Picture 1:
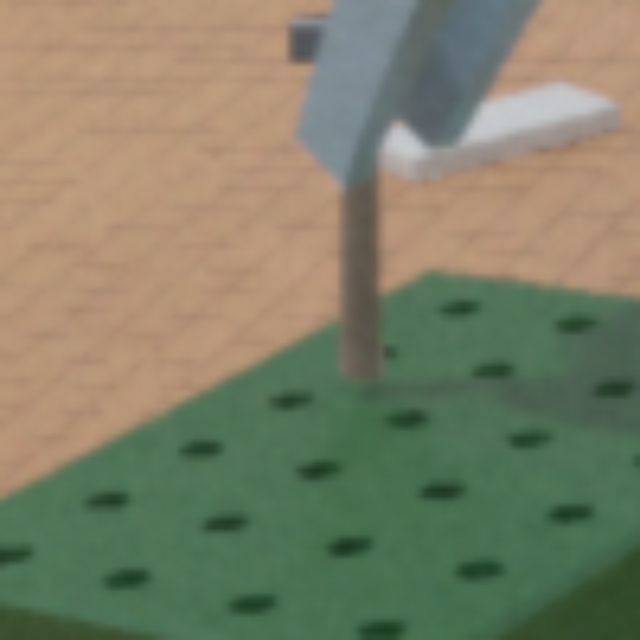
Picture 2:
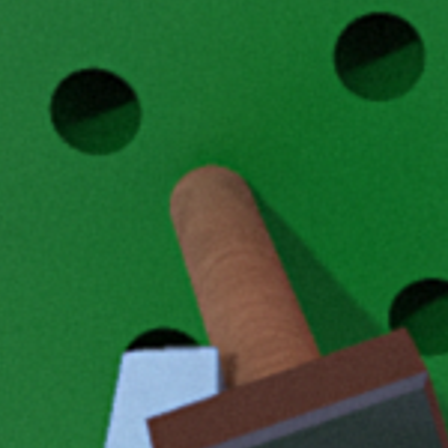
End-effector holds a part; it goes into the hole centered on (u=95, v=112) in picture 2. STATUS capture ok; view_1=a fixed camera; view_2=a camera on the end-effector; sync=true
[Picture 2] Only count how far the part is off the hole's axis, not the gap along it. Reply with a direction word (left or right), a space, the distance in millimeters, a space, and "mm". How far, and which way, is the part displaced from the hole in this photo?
right 9.8 mm

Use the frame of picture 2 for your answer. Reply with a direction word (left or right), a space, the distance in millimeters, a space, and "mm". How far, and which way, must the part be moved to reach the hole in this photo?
left 9.8 mm

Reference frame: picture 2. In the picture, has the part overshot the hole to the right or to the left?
It has overshot to the right.

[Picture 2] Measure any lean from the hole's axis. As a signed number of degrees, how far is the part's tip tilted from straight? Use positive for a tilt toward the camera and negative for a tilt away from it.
-5°

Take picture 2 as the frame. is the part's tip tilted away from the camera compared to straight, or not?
yes

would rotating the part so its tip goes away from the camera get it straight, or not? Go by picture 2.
no

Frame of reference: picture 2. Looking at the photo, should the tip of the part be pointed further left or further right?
It should be pointed further right.

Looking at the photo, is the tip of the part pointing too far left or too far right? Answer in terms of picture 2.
It's pointing too far left.

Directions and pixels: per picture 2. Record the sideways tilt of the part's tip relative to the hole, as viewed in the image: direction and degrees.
Left, 9°

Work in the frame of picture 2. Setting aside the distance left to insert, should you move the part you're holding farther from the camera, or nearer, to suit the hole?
Nearer

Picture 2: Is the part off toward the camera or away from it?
away

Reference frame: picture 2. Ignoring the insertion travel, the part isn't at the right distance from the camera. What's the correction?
Bring it closer to the camera.
